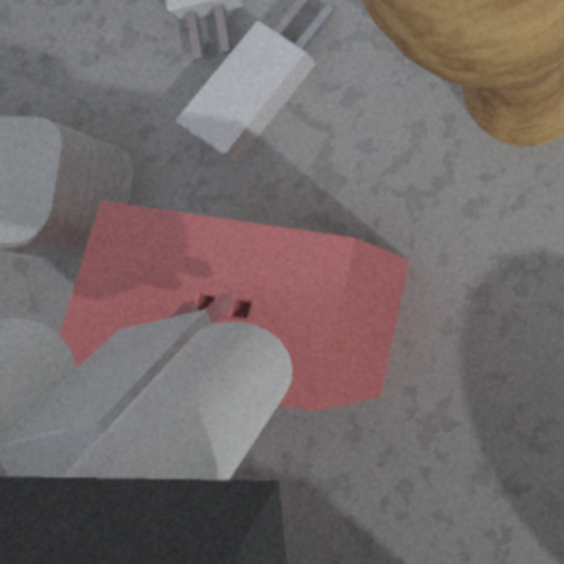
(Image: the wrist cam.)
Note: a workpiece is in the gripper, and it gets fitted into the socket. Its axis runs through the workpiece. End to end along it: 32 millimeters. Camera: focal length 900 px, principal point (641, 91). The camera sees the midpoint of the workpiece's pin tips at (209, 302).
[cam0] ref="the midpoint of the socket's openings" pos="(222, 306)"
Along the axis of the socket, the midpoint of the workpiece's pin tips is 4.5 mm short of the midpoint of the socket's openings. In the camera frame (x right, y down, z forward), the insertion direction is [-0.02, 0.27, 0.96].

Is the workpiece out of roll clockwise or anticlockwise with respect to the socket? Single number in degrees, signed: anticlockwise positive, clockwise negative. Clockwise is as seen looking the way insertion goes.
22
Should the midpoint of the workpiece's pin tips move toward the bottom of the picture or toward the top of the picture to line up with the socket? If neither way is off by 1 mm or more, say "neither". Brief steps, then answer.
Leading end at (209, 302), socket at (222, 306)
Gap along the axis ≈ 4.5 mm
Pushed straight in, it lands at (223, 304)
Its miss has a component of 2.3 px toward the top of the picture
Scale that way ≈ 7.6 px/mm
Offset = 2.3 / 7.6 = 0.3 mm
Answer: neither
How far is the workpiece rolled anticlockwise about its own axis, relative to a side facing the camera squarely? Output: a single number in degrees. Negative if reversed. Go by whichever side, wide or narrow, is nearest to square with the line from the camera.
-31
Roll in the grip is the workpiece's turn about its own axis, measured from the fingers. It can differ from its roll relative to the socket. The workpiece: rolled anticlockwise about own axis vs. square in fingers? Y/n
Yes
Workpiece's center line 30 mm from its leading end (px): (71, 445)
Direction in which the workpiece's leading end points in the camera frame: [0.00, -0.25, 0.97]
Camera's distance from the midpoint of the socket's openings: 14.0 cm
